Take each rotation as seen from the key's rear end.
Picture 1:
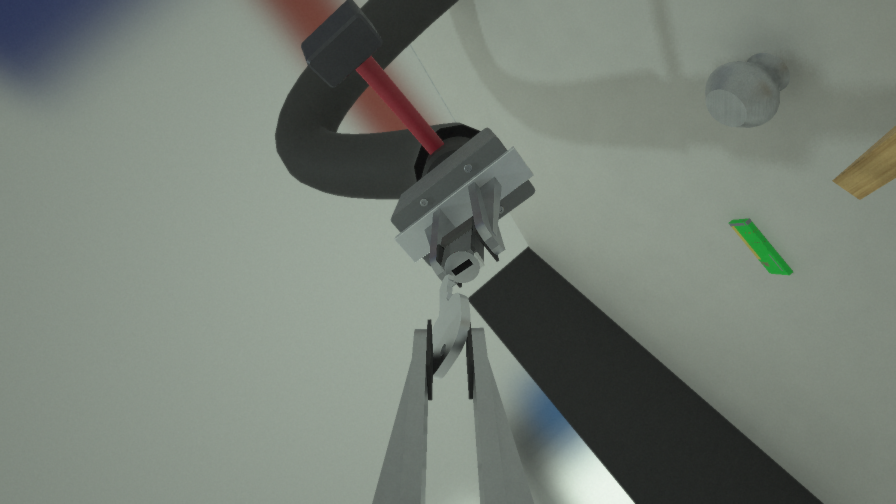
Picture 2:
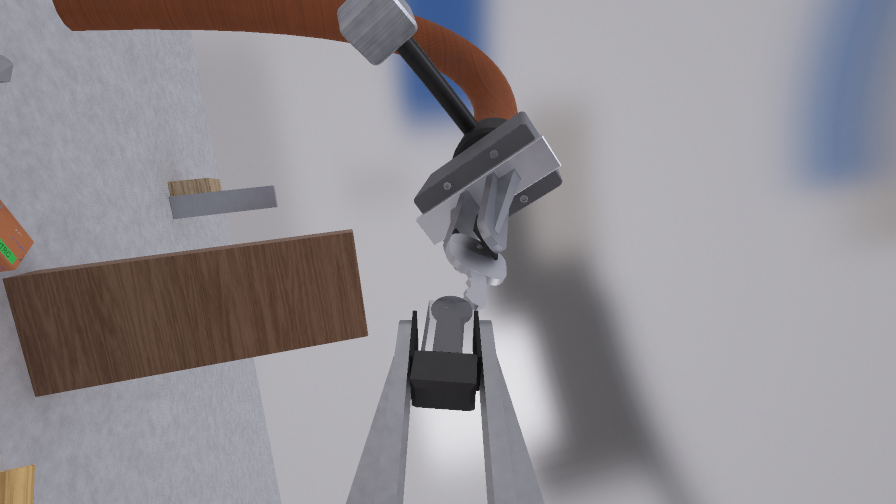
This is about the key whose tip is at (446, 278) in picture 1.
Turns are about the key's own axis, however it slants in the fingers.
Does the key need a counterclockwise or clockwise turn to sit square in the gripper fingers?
counterclockwise

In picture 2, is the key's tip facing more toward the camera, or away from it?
toward

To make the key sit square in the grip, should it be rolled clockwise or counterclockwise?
counterclockwise
